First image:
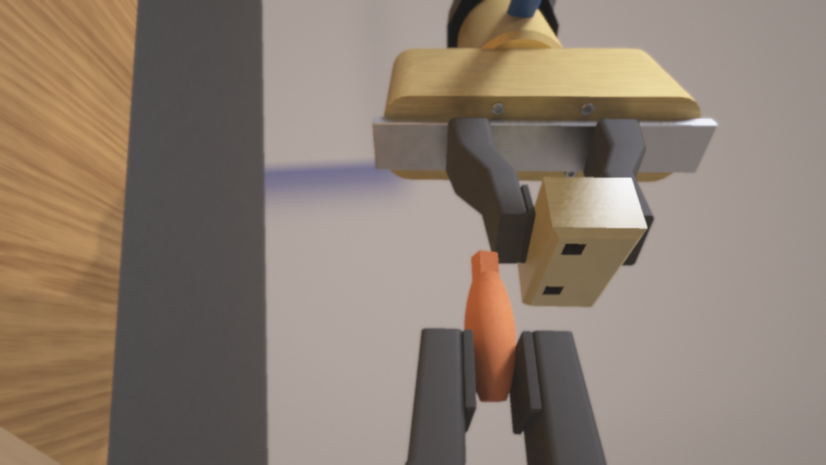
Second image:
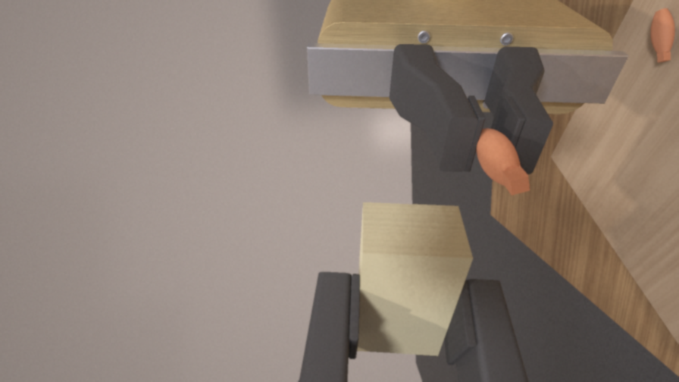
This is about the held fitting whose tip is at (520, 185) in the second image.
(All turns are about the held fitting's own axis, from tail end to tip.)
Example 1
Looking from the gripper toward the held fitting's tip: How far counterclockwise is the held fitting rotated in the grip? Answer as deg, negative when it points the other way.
-20

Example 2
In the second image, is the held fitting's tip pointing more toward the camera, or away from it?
Toward

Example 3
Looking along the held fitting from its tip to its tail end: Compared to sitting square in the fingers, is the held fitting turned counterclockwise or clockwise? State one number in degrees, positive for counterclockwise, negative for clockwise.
20
